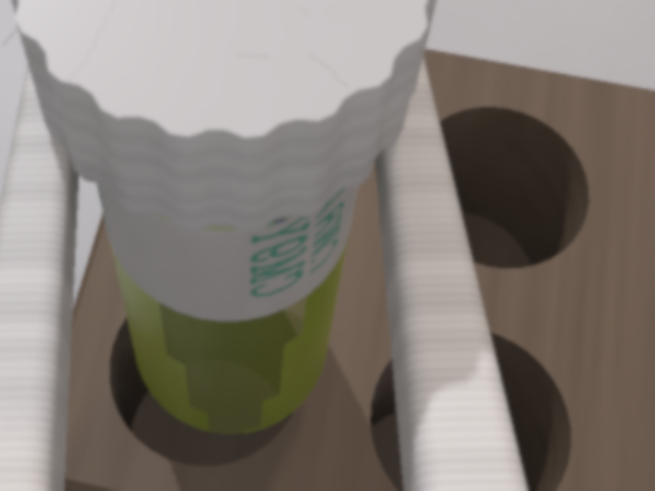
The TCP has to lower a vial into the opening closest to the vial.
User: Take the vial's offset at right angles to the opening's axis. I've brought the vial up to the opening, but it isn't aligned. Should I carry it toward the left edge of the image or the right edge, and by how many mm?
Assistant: The left edge, 3.3 mm

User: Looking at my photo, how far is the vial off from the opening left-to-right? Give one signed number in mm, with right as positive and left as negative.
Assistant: +3.3 mm

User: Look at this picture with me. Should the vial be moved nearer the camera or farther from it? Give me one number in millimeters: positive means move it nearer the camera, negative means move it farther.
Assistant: +1.6 mm

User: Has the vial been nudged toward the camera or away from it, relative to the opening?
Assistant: Away from it

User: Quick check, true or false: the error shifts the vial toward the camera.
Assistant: False
